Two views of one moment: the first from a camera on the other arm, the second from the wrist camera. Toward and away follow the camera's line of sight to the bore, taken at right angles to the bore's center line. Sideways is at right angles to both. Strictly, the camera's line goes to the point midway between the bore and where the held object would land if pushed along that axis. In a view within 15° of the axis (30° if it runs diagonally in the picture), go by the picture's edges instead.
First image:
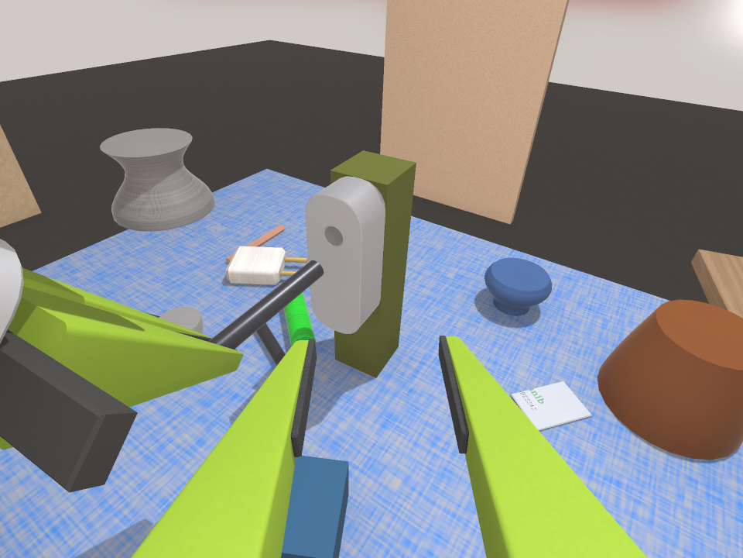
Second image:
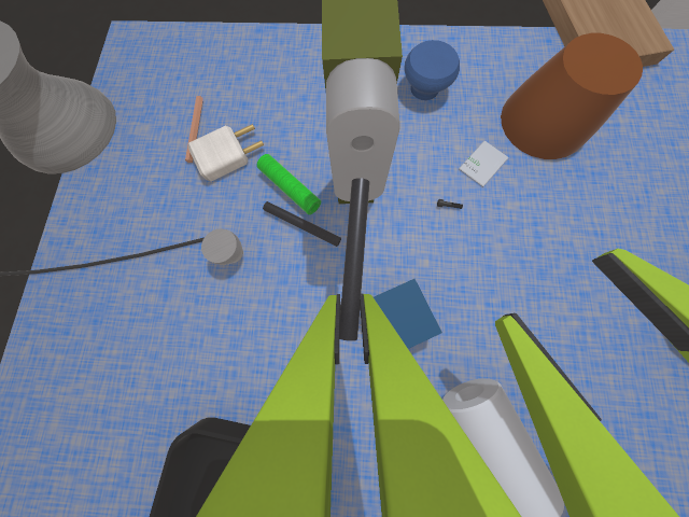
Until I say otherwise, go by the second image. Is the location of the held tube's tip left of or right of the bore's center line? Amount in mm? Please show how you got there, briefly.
Tip at (360, 182), bore at (362, 144)
Gap along the axis ≈ 12.0 mm
Pushed straight in, it lands at (359, 158)
Its miss has a component of 3.4 px left
Scale that way ≈ 2.27 px/mm
Offset = 3.4 / 2.27 = 1.5 mm
Final answer: left, 1.5 mm

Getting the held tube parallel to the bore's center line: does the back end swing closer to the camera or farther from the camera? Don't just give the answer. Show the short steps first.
If it were straight, the held tube would be seen about 61° from end-on
It's seen about 66° from end-on
Its back end leans 66 - 61 = 5° farther from the camera, so its tip points closer to the camera
Final answer: closer

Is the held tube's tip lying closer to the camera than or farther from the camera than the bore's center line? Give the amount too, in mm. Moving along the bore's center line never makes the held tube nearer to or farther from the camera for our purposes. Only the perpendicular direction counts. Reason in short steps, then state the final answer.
The second image: tip at (360, 182), bore at (362, 144)
The first image: tip at (316, 268), bore at (332, 236)
Let g be the gap along the axis, d the offset away from the second image's camera, and s the offset to the right in the second image
s ≈ -1.5 mm
In the second image it looks 15.5 mm out along the axis: 0.81 g + 0.59 d = 15.5
In the first image it looks 6.1 mm across the axis (down is positive): 0.72 d + 0.69 s = 6.1
Solving: g = 11.9 mm, d = 9.9 mm
Final answer: farther, 9.9 mm

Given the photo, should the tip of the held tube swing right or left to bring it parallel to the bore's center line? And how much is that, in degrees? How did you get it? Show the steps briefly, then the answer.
Tip at (360, 182)
50 mm back along its center line: (351, 293)
If it were straight, that would be at (365, 293)
The difference has a component of 14.0 px left
At about 2.39 px/mm, that's 14.0 / 2.39 = 5.9 mm
Its back end leans asin(5.9 / 50) = 7° that way, so its tip points right
Final answer: left, 7°
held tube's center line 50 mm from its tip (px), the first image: (226, 341)
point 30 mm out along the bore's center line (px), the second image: (365, 210)
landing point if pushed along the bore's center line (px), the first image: (331, 255)
